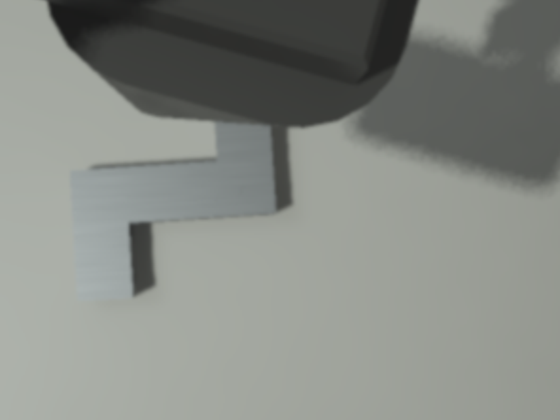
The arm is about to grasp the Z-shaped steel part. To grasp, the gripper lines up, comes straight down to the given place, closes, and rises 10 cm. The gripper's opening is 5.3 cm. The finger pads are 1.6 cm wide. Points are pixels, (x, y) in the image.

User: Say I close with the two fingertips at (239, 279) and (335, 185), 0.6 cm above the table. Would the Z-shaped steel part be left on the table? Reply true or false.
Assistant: true
